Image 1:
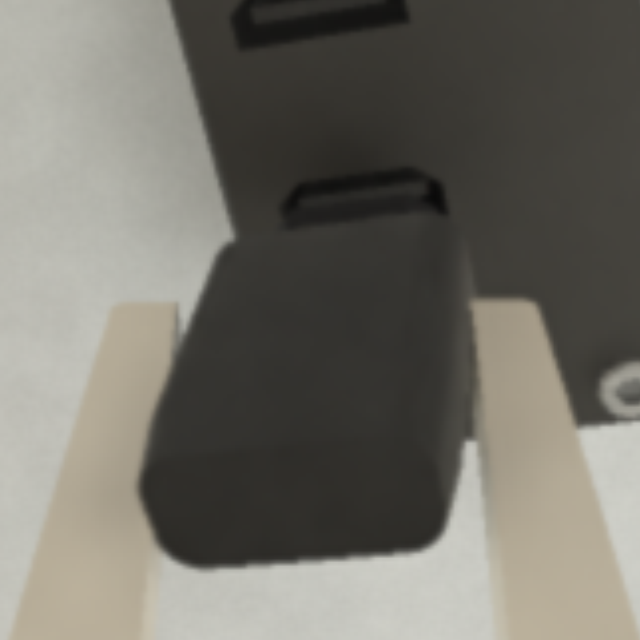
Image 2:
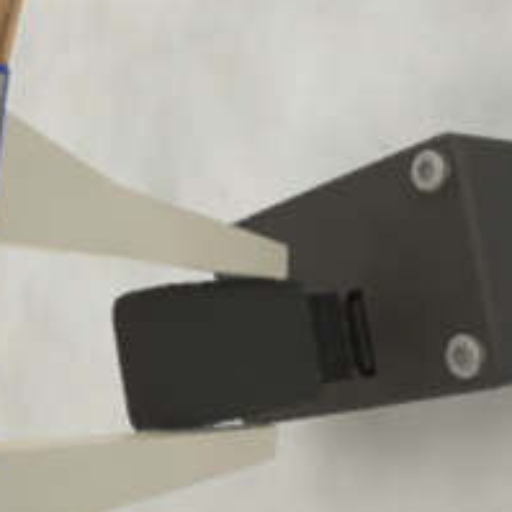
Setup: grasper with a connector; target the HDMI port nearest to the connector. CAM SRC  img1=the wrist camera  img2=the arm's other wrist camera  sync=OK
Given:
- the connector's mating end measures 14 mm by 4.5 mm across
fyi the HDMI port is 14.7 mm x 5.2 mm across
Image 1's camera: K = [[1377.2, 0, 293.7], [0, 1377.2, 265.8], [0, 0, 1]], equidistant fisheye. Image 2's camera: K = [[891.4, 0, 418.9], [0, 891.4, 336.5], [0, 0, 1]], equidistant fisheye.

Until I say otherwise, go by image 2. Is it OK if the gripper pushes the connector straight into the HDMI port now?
Yes. It's lined up and straight, so push it straight in.
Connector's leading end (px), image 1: (355, 223)
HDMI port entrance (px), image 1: (361, 201)
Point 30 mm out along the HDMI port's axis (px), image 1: (316, 397)
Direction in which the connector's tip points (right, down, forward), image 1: [0.14, -0.49, 0.86]
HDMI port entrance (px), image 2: (358, 334)
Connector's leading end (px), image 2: (337, 337)
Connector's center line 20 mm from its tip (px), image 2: (238, 349)
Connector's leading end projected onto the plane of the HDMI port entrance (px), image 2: (357, 334)
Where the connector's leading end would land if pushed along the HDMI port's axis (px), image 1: (361, 199)
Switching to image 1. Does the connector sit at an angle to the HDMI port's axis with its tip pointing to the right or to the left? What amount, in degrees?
0.0°
